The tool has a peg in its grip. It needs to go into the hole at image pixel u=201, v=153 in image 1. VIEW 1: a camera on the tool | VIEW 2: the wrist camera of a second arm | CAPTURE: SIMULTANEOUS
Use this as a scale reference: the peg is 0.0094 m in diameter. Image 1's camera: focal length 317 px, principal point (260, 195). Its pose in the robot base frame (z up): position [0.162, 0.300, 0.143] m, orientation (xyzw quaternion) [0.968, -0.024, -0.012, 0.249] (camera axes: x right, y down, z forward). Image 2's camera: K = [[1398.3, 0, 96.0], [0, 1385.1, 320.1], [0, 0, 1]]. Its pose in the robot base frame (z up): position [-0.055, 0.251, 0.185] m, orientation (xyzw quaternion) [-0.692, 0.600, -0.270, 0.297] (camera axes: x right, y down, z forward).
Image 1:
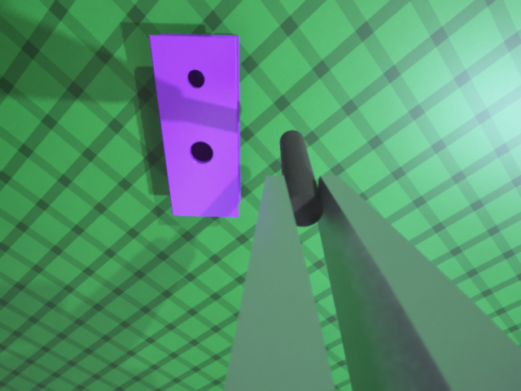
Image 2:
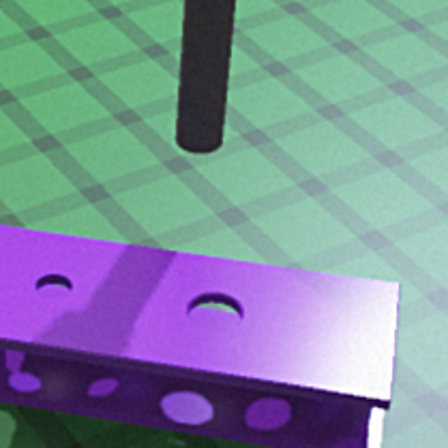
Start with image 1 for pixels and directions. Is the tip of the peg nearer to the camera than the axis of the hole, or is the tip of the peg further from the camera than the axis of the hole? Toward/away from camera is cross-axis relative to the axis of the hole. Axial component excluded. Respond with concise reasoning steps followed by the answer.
Image 1: tip at (291, 142), hole at (201, 153)
Image 2: tip at (199, 139), hole at (215, 310)
Let g be the gap along the axis, d the offset away from image 1's camera, and s the offset to the right in image 1
s ≈ 35.4 mm
In image 1 it looks -19.1 mm out along the axis: 0.4 g + 0.87 d - 0.29 s = -19.1
In image 2 it looks 33.2 mm out along the axis: 0.74 g - 0.15 d + 0.65 s = 33.2
Solving: g = 10.7 mm, d = -15.1 mm
So: Nearer
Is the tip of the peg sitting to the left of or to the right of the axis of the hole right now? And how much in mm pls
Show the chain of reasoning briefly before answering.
Tip at (291, 142), hole at (201, 153)
Gap along the axis ≈ 10.5 mm
Pushed straight in, it lands at (289, 133)
Its miss has a component of 84.7 px to the right
Scale that way ≈ 2.39 px/mm
Offset = 84.7 / 2.39 = 35.4 mm
So: Right, 35.4 mm
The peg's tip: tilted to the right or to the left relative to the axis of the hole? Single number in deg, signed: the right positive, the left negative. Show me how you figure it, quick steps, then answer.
Tip at (291, 142)
50 mm back along its center line: (303, 210)
If it were straight, that would be at (307, 210)
The difference has a component of 3.6 px to the left
At about 4.03 px/mm, that's 3.6 / 4.03 = 0.9 mm
Its tail end leans asin(0.9 / 50) = 1° that way, so its tip points to the right
So: 1
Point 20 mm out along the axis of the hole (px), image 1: (191, 172)
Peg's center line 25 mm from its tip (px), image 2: (207, 29)
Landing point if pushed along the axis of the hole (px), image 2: (195, 182)
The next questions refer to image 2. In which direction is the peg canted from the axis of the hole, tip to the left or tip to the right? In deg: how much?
0°
